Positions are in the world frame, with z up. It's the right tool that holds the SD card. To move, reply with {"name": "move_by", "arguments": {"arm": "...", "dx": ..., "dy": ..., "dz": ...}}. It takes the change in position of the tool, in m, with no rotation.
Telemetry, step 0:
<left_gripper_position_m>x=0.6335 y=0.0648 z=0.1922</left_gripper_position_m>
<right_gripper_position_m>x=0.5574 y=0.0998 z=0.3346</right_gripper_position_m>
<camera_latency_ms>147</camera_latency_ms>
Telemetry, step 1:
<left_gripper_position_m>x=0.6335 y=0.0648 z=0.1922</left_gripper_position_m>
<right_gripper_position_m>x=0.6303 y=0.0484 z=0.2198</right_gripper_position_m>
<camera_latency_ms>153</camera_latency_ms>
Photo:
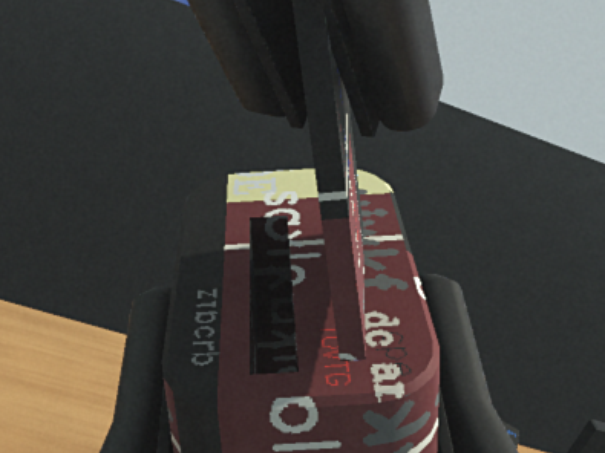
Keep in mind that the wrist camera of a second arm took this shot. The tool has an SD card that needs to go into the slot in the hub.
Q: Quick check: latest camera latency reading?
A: 153 ms
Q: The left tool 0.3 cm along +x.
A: {"name": "move_by", "arguments": {"arm": "left", "dx": 0.0030, "dy": 0.0000, "dz": 0.0000}}
